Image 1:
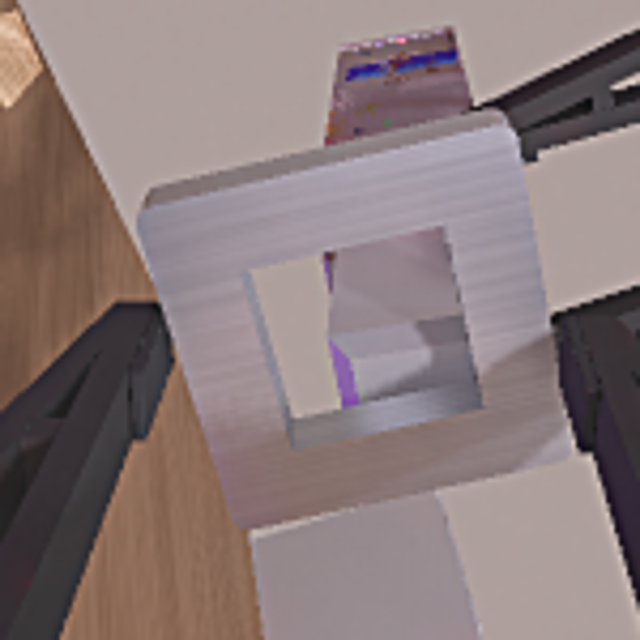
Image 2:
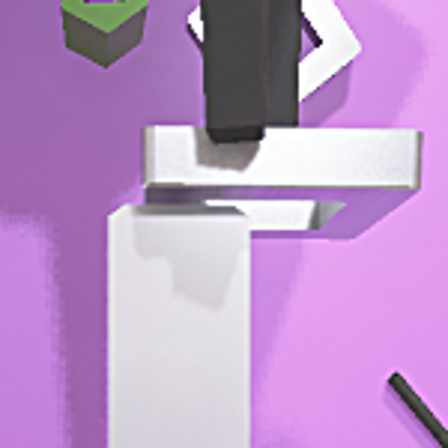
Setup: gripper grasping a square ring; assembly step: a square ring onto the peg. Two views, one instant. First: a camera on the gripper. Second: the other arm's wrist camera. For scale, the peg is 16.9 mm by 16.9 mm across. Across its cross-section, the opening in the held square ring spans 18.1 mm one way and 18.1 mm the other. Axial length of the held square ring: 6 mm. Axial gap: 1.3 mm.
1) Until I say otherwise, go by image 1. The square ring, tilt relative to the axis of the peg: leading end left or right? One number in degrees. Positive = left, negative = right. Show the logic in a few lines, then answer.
Leading end at [363, 314]
10 mm back along its center line: [367, 359]
If it were straight, that would be at [361, 360]
The difference has a component of 6.0 px right
At about 11.63 px/mm, that's 6.0 / 11.63 = 0.5 mm
Its tail end leans asin(0.5 / 10) = 3° that way, so its leading end points left
=> +3
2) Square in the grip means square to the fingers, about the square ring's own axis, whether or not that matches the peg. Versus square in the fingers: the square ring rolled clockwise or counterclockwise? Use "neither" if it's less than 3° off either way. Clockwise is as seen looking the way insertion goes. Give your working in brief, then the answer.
Across its leading end, its midline runs from [193, 353] to [535, 275]
Square in the fingers, that would run from [186, 312] to [536, 317]
So it's rolled about 15° counterclockwise
=> counterclockwise
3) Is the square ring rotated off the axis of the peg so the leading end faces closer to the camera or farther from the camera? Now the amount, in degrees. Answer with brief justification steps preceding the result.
If it were straight, the square ring would be seen about 23° from end-on
It's seen about 23° from end-on
Its tail end leans 23 - 23 = 0°
=> 0°
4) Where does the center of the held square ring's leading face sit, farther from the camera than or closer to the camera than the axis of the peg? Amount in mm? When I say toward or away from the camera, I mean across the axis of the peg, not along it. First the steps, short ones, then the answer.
Image 1: leading end at [363, 314], peg at [427, 408]
Image 2: leading end at [264, 216], peg at [179, 218]
Let g be the gap along the axis, d the offset away from image 1's camera, and s the offset to the right in image 1
s ≈ -6.0 mm
In image 1 it looks -9.1 mm out along the axis: 0.46 g + 0.88 d + 0.05 s = -9.1
In image 2 it looks 0.2 mm out along the axis: 0.97 g - 0.04 d + 0.25 s = 0.2
Solving: g = 1.3 mm, d = -10.7 mm
=> closer, 10.7 mm
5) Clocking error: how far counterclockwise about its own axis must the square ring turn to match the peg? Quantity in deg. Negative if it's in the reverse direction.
-3
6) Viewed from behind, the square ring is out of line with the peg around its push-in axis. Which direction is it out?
Counterclockwise
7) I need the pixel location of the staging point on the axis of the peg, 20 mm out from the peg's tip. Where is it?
[435, 519]
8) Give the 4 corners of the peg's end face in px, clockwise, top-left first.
[350, 359], [483, 338], [501, 454], [374, 473]
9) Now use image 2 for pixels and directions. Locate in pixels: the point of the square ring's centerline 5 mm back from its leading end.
[264, 177]
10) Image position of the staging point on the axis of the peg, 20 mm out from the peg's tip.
[179, 56]
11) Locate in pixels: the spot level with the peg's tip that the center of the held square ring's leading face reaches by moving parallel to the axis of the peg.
[264, 226]
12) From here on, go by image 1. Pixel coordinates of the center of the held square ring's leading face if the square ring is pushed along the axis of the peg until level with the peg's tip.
[363, 309]
